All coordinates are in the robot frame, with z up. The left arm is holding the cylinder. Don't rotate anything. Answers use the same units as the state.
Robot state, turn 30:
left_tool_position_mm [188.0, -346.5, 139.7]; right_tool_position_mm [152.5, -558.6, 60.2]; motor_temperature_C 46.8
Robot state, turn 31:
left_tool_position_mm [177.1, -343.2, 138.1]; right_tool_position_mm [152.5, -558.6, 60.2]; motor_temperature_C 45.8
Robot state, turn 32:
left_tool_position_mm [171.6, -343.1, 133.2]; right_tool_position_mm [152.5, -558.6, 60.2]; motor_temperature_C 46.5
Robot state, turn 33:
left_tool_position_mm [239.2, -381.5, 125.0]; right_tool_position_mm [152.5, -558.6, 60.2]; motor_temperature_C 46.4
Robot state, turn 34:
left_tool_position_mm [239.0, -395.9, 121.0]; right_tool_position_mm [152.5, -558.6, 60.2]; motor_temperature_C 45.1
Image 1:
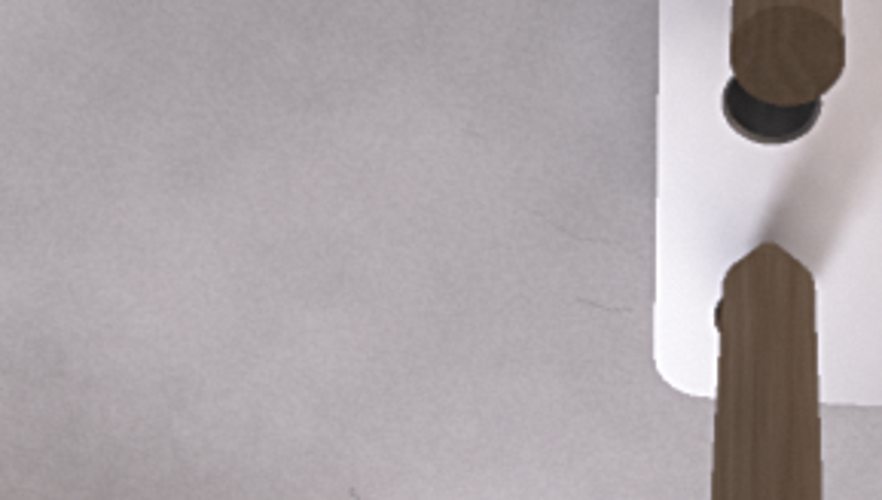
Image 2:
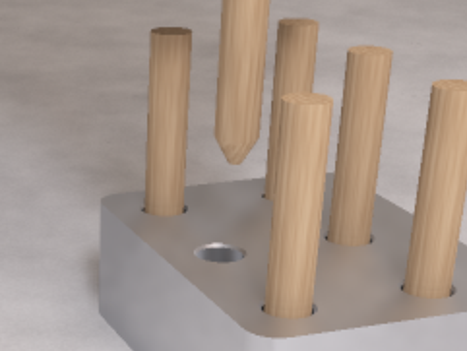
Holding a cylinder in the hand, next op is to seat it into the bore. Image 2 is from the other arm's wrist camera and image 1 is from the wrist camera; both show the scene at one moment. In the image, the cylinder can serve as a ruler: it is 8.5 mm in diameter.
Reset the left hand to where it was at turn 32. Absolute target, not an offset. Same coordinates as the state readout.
[171.6, -343.1, 133.2]

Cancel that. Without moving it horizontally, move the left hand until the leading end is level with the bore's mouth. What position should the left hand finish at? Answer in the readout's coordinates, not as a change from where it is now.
[239.0, -395.9, 101.7]

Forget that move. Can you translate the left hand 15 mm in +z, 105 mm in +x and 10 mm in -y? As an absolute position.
[344.0, -405.9, 136.0]
